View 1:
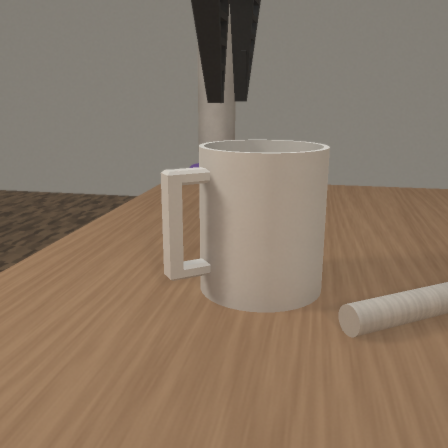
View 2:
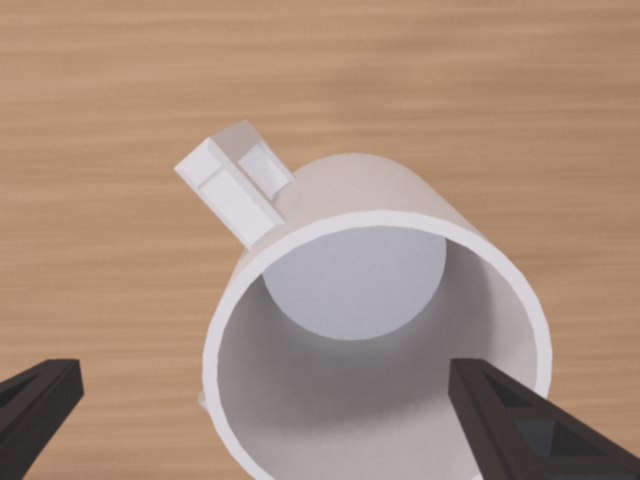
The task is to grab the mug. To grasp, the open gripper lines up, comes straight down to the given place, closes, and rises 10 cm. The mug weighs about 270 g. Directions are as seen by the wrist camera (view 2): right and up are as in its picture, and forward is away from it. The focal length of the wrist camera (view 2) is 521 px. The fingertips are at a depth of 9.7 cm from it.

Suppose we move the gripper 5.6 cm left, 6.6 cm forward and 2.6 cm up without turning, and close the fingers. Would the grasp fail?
Yes
